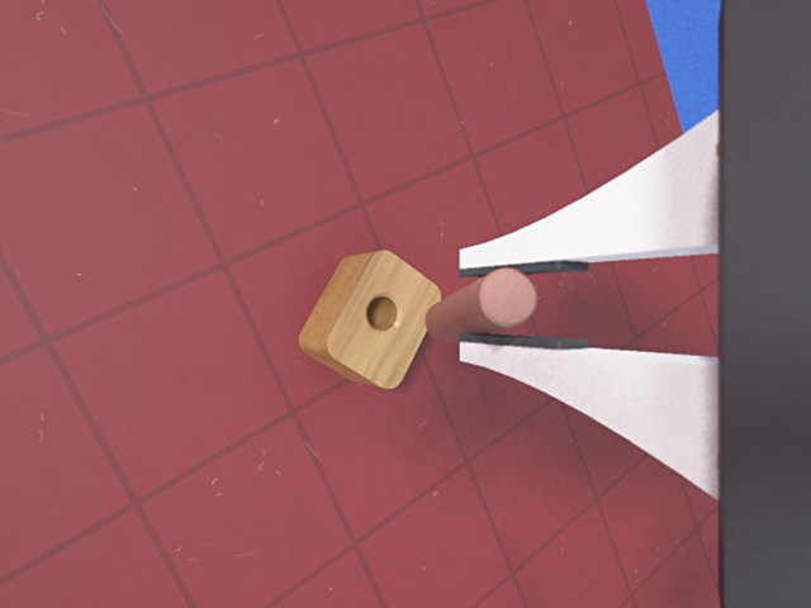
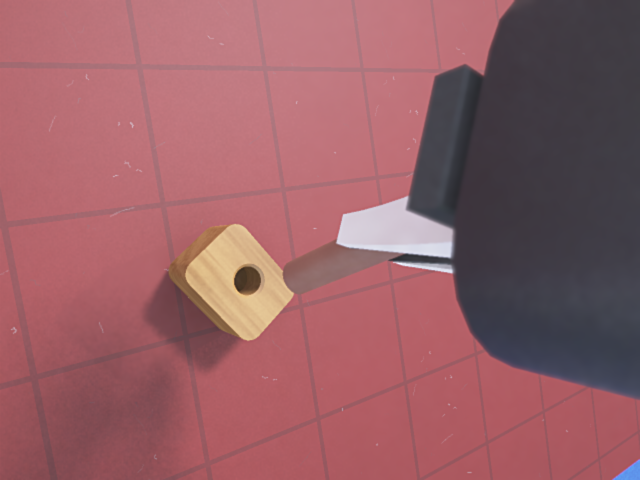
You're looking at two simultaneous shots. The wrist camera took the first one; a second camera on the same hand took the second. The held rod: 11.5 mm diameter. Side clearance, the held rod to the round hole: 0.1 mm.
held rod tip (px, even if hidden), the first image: (444, 321)
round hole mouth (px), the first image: (384, 313)
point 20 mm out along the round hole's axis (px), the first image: (414, 314)
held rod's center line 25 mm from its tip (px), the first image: (468, 312)
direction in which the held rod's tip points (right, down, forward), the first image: [-0.16, 0.11, 0.98]
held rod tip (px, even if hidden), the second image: (295, 277)
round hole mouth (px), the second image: (248, 281)
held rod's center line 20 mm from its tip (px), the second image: (336, 259)
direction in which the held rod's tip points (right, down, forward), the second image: [-0.65, 0.32, 0.69]
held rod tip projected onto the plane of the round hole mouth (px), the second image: (246, 272)
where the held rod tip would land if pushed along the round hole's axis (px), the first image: (375, 319)
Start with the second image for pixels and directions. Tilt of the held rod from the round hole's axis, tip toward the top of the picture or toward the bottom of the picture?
down
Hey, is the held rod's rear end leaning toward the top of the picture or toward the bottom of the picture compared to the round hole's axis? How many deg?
20° up
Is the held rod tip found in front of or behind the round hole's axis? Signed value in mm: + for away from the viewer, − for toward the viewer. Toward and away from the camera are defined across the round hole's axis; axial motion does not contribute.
-1.5
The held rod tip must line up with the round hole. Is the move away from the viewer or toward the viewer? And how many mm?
1.5 mm away
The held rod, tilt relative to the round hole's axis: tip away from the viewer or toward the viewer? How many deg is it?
9° toward
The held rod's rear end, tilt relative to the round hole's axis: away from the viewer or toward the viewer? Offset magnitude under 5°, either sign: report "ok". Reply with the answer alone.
away
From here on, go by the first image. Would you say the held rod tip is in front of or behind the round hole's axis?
in front
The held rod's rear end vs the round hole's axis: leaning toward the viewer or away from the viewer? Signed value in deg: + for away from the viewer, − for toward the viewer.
-21
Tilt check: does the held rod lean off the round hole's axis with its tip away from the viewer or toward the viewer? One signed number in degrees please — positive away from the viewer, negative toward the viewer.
21
